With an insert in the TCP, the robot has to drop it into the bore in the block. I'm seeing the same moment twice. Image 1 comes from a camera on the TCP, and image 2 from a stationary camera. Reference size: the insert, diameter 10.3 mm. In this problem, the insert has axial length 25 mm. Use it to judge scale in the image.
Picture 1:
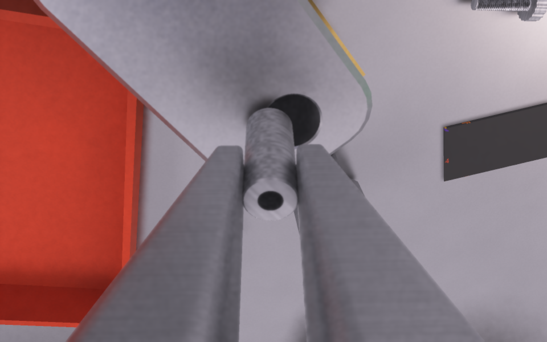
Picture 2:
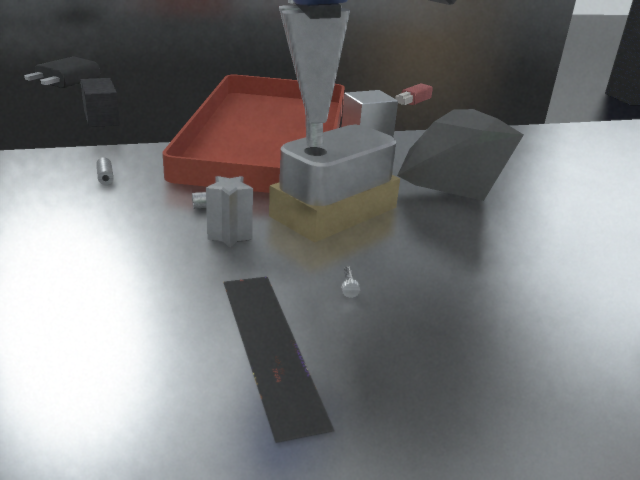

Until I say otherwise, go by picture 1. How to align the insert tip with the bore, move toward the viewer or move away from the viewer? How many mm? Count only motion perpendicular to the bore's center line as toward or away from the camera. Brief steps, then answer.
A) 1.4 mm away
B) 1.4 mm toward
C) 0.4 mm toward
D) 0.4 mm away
Picture 1: tip at [269, 128], bore at [292, 122]
Picture 2: tip at [314, 144], bore at [315, 151]
Let g be the gap along the axis, d the offset away from picture 1's camera, and s the offset to the right in picture 1
s ≈ -5.3 mm
In picture 1 it looks -0.4 mm out along the axis: 0.47 g + 0.88 d + 0.05 s = -0.4
In picture 2 it looks 4.2 mm out along the axis: 0.93 g - 0.13 d - 0.35 s = 4.2
Solving: g = 2.3 mm, d = -1.4 mm
=> A
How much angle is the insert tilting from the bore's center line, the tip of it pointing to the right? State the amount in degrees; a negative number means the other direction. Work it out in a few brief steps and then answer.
Tip at [269, 128]
20 mm back along its center line: [270, 185]
If it were straight, that would be at [280, 177]
The difference has a component of 11.8 px to the left
At about 5.34 px/mm, that's 11.8 / 5.34 = 2.2 mm
Its rear end leans asin(2.2 / 20) = 6° that way, so its tip points to the right
=> 6
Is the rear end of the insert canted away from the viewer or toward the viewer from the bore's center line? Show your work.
Tip at [269, 128]
20 mm back along its center line: [270, 185]
If it were straight, that would be at [280, 177]
The difference has a component of 5.3 px away from the viewer
At about 4.42 px/mm, that's 5.3 / 4.42 = 1.2 mm
Its rear end leans asin(1.2 / 20) = 3° that way, so its tip points toward the viewer
=> Away
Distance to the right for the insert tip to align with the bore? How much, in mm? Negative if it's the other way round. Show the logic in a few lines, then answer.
Tip at [269, 128], bore at [292, 122]
Gap along the axis ≈ 2.4 mm
Pushed straight in, it lands at [268, 123]
Its miss has a component of 23.2 px to the left
Scale that way ≈ 4.4 px/mm
Offset = 23.2 / 4.4 = 5.3 mm
=> 5.3
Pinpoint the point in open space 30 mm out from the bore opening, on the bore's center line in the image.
[316, 199]
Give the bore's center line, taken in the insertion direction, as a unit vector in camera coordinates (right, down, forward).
[-0.11, -0.53, 0.84]
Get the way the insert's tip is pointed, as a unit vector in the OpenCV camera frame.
[-0.02, -0.61, 0.79]
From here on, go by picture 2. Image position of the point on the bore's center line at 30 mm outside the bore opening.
[318, 102]
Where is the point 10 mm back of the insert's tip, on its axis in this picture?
[314, 128]
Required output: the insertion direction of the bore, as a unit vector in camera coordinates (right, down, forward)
[-0.07, 0.86, 0.50]
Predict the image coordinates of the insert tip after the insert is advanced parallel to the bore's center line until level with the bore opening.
[314, 148]
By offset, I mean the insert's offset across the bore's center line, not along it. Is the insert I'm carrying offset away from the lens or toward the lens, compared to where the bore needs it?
It's offset away from the lens.
